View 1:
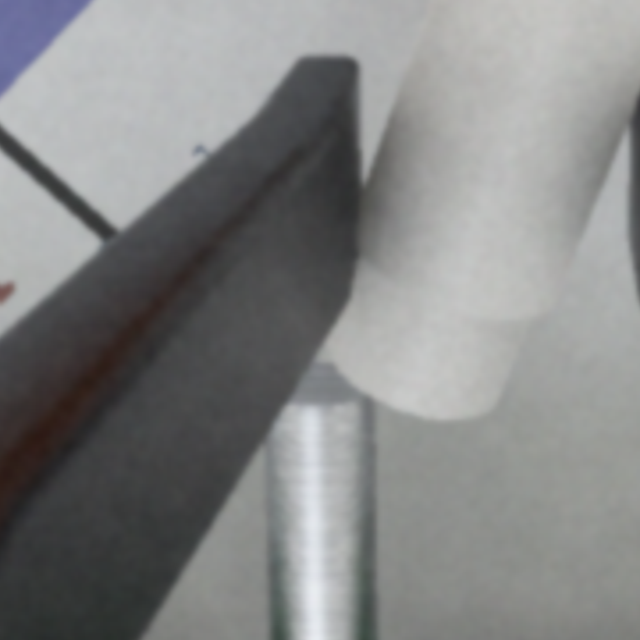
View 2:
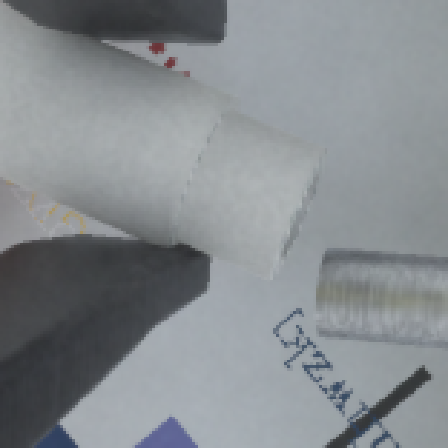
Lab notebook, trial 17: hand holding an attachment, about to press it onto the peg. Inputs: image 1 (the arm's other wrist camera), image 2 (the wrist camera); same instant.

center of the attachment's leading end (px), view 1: (412, 368)
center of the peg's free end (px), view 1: (318, 384)
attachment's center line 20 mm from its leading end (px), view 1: (491, 161)
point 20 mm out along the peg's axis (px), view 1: (314, 158)
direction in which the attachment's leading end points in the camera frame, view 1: [-0.32, 0.86, 0.40]
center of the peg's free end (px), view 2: (325, 292)
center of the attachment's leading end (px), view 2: (300, 215)
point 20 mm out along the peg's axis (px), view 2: (146, 274)
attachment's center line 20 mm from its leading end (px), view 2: (127, 142)
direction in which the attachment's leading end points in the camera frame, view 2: [0.89, 0.38, -0.25]
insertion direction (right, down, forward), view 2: [0.93, 0.06, -0.37]
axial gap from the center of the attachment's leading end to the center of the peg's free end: 2.6 mm
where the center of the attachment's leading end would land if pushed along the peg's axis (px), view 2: (325, 217)
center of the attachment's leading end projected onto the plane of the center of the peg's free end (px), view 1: (412, 398)

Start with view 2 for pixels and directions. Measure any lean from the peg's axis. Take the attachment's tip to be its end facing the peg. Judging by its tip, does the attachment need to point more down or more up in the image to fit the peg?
up

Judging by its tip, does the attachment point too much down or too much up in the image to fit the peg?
down

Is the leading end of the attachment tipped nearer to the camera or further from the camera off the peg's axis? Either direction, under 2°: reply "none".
further

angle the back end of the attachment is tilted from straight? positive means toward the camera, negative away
+9°

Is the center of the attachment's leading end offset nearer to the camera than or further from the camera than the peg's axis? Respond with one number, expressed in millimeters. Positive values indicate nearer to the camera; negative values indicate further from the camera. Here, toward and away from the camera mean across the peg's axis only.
+3.3

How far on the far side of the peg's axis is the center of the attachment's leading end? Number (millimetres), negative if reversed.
-3.3

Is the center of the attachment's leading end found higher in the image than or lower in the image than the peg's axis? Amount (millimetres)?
higher, 7.8 mm

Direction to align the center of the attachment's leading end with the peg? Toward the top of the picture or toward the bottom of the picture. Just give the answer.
down

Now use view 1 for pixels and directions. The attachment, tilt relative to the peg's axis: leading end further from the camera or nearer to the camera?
further

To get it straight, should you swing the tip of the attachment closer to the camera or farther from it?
closer
